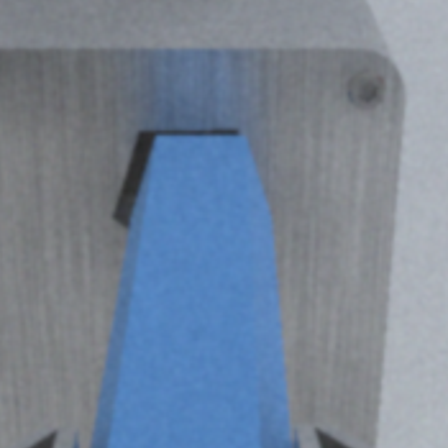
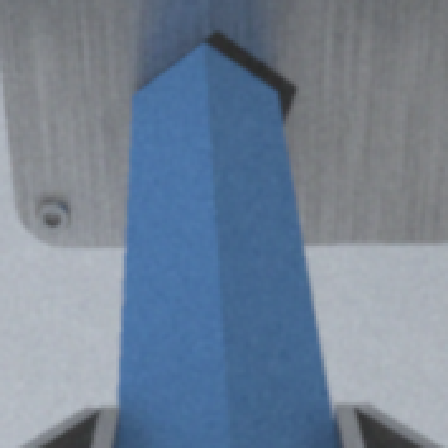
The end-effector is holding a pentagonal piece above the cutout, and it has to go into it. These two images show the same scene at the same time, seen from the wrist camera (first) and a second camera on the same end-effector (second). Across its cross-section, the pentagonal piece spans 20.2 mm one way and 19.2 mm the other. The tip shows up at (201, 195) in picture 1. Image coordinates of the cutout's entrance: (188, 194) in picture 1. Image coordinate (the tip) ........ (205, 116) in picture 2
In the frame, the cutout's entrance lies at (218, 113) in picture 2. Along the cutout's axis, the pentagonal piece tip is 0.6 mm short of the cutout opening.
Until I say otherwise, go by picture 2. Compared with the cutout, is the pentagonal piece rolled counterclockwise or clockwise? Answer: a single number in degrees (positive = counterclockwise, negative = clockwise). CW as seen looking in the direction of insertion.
0
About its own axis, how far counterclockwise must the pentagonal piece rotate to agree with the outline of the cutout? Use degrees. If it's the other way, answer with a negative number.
0
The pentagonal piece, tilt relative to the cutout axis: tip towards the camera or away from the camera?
Towards
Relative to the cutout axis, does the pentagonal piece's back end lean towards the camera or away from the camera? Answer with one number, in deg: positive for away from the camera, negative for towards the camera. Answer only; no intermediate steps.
2
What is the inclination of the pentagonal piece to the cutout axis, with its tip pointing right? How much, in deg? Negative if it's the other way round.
-1
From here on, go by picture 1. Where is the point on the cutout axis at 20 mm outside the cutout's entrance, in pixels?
(188, 250)
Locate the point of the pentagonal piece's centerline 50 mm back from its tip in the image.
(194, 343)
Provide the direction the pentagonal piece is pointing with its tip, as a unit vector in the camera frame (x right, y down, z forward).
[0.02, -0.51, 0.86]
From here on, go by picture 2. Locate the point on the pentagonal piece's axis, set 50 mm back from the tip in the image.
(216, 302)
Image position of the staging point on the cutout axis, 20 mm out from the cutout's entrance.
(220, 171)
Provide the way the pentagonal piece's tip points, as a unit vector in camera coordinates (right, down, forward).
[-0.04, -0.62, 0.79]
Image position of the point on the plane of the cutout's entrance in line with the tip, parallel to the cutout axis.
(205, 114)
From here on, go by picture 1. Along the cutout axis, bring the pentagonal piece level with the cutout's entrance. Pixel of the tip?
(201, 193)
